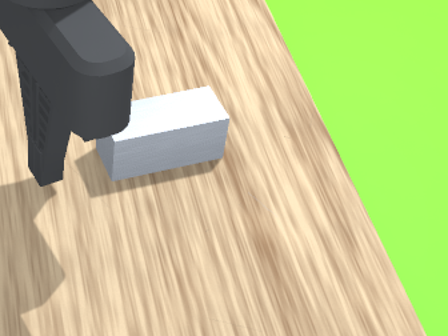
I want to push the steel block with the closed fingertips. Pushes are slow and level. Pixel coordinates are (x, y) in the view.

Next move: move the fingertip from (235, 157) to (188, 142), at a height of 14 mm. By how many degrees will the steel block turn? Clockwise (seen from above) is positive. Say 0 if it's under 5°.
-19
